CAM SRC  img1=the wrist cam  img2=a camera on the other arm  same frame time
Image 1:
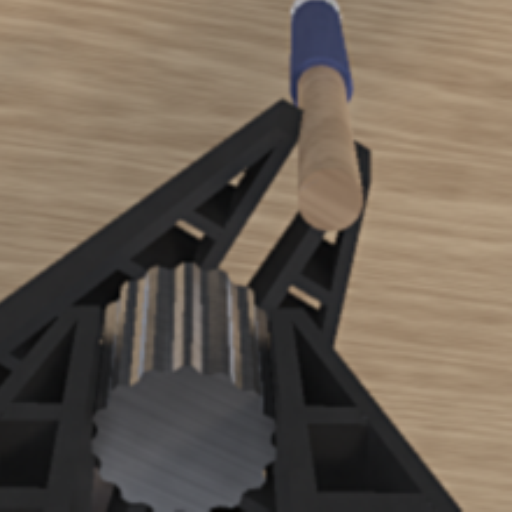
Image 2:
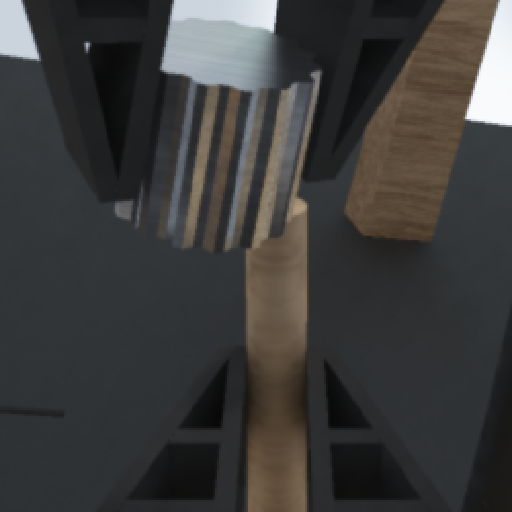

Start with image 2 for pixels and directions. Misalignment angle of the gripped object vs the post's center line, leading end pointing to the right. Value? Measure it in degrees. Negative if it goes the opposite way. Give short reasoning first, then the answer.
Leading end at (201, 201)
10 mm back along its center line: (215, 117)
If it were straight, that would be at (200, 111)
The difference has a component of 16.2 px to the right
At about 9.61 px/mm, that's 16.2 / 9.61 = 1.7 mm
Its rear end leans asin(1.7 / 10) = 10° that way, so its leading end points to the left
=> -10
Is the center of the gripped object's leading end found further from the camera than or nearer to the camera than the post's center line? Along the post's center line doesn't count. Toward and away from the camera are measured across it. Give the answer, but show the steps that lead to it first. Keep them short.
Image 2: leading end at (201, 201), post at (276, 206)
Image 1: leading end at (185, 333), post at (330, 199)
Let g be the gap along the axis, d the offset away from image 2's camera, and s the offset to the right in image 2
s ≈ -8.8 mm
In image 2 it looks 0.5 mm out along the axis: 0.93 g + 0.37 d + 0.01 s = 0.5
In image 1 it looks 14.4 mm out along the axis: 0.34 g - 0.79 d + 0.5 s = 14.4
Solving: g = 8.6 mm, d = -20.1 mm
=> nearer
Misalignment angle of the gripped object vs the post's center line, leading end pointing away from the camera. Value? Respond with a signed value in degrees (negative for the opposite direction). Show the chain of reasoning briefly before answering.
If it were straight, the gripped object would be seen about 69° from end-on
It's seen about 61° from end-on
Its rear end leans 69 - 61 = 8° nearer to the camera, so its leading end points further from the camera
=> 8
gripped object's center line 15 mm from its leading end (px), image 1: (183, 426)
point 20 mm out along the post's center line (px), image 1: (335, 267)
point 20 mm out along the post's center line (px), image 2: (276, 56)
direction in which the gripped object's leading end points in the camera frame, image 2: [-0.18, 0.93, 0.33]
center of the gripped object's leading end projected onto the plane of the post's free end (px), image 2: (203, 276)
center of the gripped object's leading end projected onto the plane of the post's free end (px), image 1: (192, 300)
